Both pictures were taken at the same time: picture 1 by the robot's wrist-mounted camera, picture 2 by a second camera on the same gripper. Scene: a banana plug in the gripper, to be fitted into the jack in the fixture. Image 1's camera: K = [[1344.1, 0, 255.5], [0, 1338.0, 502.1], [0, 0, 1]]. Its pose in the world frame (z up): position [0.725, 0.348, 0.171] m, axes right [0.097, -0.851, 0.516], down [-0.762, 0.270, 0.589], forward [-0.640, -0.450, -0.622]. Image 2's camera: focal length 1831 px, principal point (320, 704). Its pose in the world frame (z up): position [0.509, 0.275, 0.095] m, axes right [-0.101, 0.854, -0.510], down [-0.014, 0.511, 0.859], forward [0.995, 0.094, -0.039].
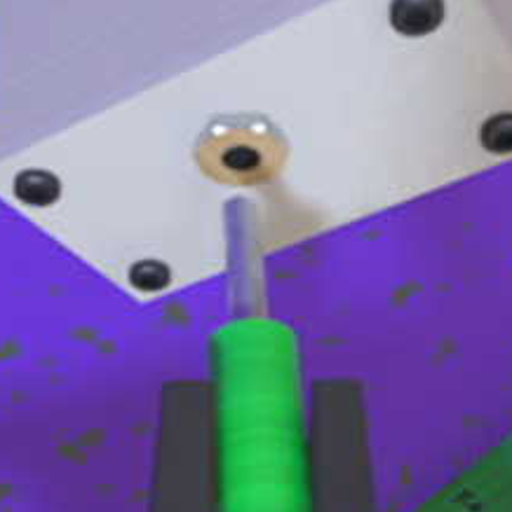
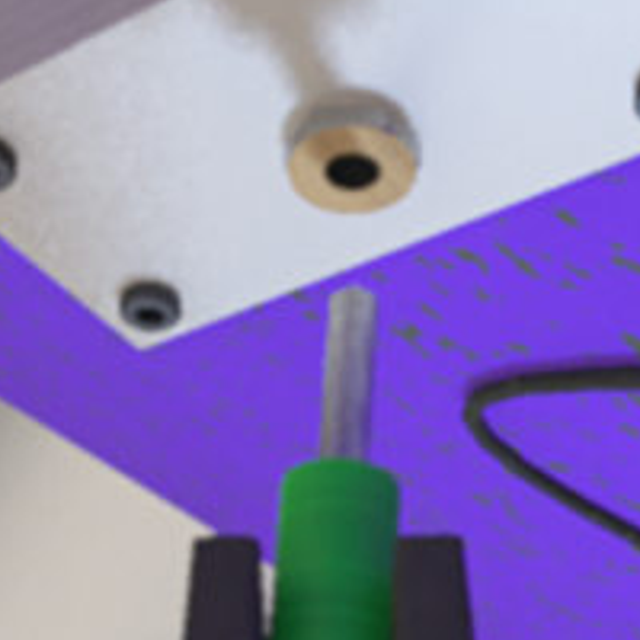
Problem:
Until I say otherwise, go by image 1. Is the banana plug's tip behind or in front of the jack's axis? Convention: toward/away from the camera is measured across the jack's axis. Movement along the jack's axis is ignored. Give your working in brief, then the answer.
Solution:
Image 1: leading end at (239, 203), jack at (241, 158)
Image 2: leading end at (355, 297), jack at (352, 171)
Let g be the gap along the axis, d the offset away from image 1's camera, and s the offset to the right in image 1
s ≈ -0.3 mm
In image 1 it looks 4.8 mm out along the axis: 0.78 g + 0.63 d = 4.8
In image 2 it looks 9.7 mm out along the axis: 0.76 g - 0.65 d - 0.01 s = 9.7
Solving: g = 9.4 mm, d = -4.0 mm
So: In front
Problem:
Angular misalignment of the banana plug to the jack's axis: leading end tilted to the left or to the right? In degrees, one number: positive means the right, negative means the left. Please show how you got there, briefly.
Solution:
Leading end at (239, 203)
30 mm back along its center line: (259, 445)
If it were straight, that would be at (243, 446)
The difference has a component of 16.1 px to the right
At about 9.99 px/mm, that's 16.1 / 9.99 = 1.6 mm
Its back end leans asin(1.6 / 30) = 3° that way, so its leading end points to the left
So: -3
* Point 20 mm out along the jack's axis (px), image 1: (244, 305)
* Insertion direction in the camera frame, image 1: [-0.02, -0.91, 0.42]
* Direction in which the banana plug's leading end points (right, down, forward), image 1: [-0.07, -0.91, 0.42]
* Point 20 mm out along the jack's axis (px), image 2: (351, 379)
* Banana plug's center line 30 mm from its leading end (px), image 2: (331, 629)
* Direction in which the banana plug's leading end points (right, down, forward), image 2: [0.07, -0.91, 0.41]
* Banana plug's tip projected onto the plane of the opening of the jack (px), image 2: (355, 204)
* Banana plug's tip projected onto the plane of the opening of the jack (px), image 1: (237, 135)
